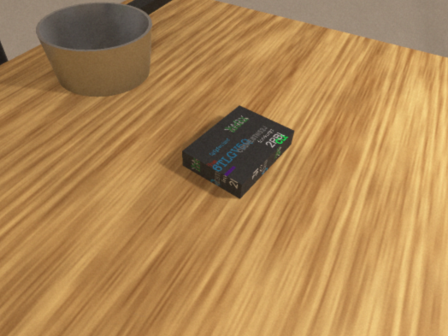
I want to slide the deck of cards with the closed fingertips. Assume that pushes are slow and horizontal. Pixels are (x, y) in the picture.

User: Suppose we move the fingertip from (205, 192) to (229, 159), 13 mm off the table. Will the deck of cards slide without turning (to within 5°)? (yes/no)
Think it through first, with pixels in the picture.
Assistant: In the picture, it goes mostly up.
The center of mass is at (239, 147).
The push's line passes through the center of mass.
Pushing up, through the center of mass, slides it with almost no turn.
Answer: yes
